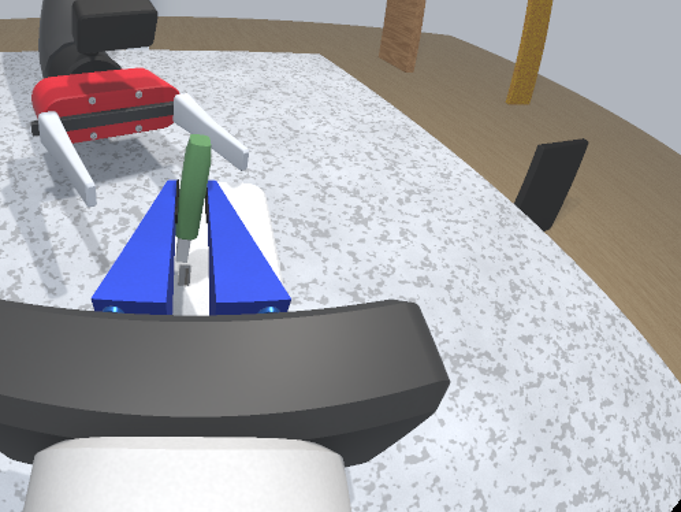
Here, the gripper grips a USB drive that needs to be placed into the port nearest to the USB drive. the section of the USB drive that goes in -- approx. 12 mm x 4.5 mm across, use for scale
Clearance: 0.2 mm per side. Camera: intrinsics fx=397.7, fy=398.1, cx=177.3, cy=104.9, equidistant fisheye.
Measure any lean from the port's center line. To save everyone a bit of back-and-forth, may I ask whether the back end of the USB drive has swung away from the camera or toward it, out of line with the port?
Away
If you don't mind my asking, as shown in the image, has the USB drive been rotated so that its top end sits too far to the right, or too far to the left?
Its top end sits 5° too far to the right.
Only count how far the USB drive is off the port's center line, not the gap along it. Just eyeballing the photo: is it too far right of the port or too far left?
It's too far left.
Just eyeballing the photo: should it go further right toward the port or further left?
It should go further right.
